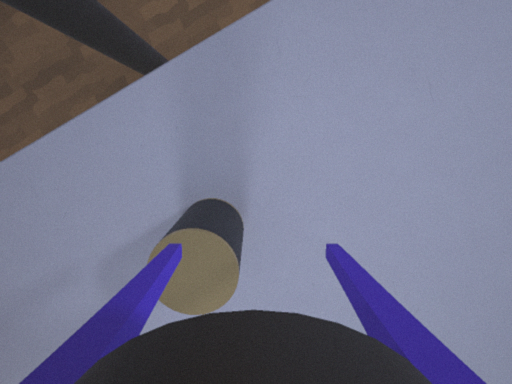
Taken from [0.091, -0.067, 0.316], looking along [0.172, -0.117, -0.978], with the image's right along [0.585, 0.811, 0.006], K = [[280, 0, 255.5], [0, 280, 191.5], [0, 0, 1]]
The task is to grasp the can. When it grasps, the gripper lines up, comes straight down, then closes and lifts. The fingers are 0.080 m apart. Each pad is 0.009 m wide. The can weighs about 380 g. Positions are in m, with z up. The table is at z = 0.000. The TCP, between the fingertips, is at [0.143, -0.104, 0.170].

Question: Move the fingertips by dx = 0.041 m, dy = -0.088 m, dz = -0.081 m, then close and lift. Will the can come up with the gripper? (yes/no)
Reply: no

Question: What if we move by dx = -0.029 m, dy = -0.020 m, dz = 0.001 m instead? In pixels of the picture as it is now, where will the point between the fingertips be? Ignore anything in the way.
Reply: [193, 230]

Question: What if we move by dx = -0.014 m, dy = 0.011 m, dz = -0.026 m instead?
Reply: [254, 207]

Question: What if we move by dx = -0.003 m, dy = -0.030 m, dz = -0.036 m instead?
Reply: [215, 249]
